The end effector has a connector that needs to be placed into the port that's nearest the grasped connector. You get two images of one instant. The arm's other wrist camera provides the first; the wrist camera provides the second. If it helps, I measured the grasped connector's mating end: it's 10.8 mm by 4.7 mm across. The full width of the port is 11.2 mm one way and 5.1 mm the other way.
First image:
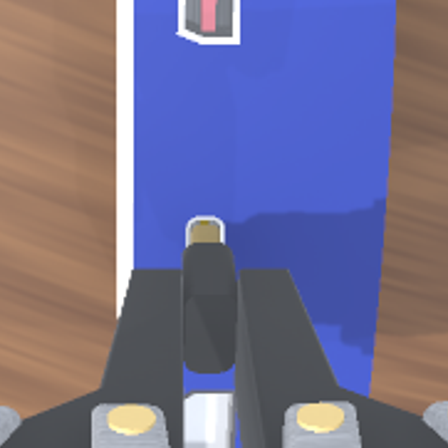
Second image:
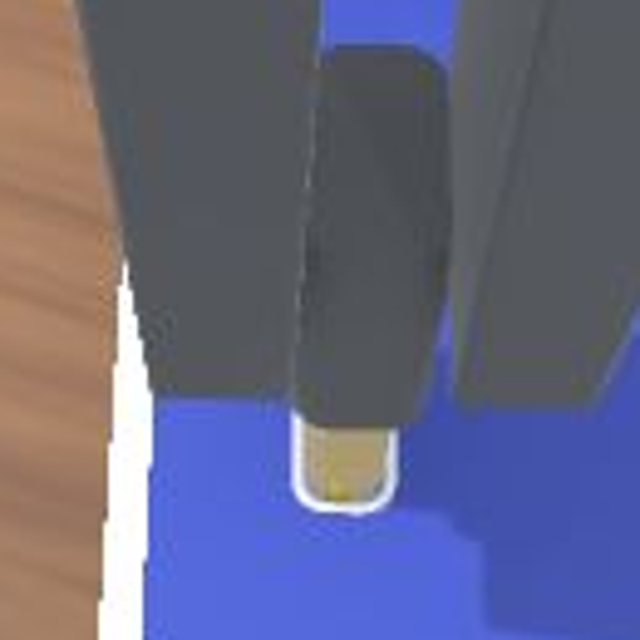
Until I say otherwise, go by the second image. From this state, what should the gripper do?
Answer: It's lined up and straight, so slide it straight in.
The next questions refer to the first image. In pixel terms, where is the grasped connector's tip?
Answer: [205, 254]
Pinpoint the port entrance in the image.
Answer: [204, 250]
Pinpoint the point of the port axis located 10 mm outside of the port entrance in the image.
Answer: [206, 275]
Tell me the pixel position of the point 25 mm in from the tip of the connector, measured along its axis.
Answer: [209, 323]
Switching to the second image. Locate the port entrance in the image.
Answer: [343, 420]
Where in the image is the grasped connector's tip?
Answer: [345, 409]
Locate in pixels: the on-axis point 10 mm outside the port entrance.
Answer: [353, 344]
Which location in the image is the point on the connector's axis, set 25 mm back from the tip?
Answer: [373, 188]
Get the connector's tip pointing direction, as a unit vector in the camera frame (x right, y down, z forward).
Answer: [0.00, 0.47, 0.88]
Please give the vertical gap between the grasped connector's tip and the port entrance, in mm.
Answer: 1.5 mm
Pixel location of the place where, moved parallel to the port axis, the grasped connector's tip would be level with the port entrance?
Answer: [344, 420]
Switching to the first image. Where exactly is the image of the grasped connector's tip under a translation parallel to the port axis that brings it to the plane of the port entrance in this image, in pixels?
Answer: [204, 250]
